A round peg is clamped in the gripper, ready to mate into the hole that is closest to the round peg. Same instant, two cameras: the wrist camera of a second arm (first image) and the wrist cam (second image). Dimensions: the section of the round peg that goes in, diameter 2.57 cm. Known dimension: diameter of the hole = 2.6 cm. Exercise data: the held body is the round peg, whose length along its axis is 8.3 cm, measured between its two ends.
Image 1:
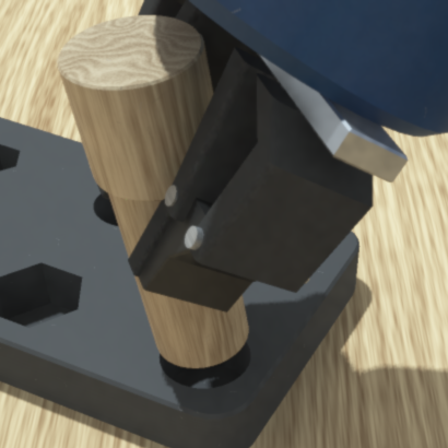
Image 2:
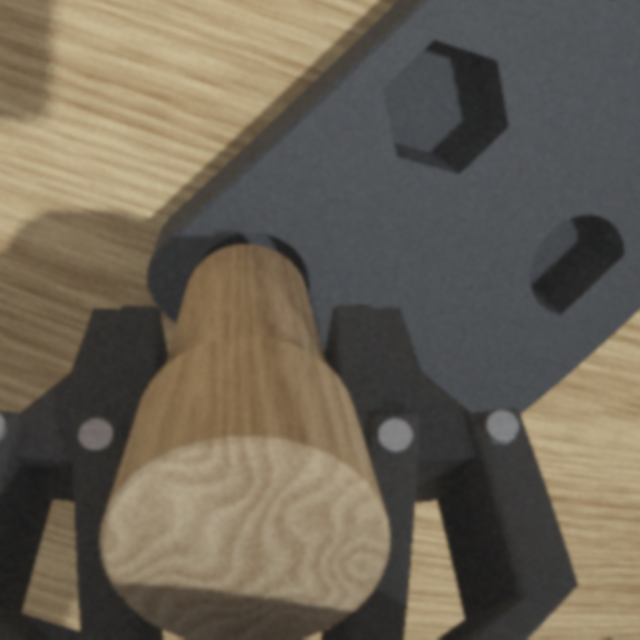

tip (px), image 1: (202, 333)
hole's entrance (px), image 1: (205, 355)
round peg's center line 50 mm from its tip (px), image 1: (164, 183)
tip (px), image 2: (246, 303)
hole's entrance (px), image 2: (251, 286)
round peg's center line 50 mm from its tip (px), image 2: (245, 414)
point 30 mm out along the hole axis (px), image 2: (252, 354)
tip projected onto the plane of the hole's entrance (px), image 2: (246, 283)
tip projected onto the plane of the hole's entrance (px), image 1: (204, 359)

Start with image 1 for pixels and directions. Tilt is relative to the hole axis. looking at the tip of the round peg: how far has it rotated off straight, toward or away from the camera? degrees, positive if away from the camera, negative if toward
+1.7°

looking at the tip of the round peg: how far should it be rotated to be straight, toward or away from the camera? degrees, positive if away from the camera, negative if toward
-1.7°

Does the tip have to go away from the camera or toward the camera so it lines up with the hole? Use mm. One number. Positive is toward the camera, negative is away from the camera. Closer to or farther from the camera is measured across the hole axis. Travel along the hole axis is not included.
-1.5

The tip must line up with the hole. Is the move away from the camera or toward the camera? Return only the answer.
away

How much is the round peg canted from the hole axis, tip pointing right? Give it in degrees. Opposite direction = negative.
7.3

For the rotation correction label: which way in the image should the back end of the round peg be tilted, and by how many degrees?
Right, 7.3°

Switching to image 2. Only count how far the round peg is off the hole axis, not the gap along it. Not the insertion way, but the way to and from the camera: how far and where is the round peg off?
0.8 mm too close to the camera

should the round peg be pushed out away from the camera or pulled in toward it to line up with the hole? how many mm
pushed out away from the camera, 0.8 mm
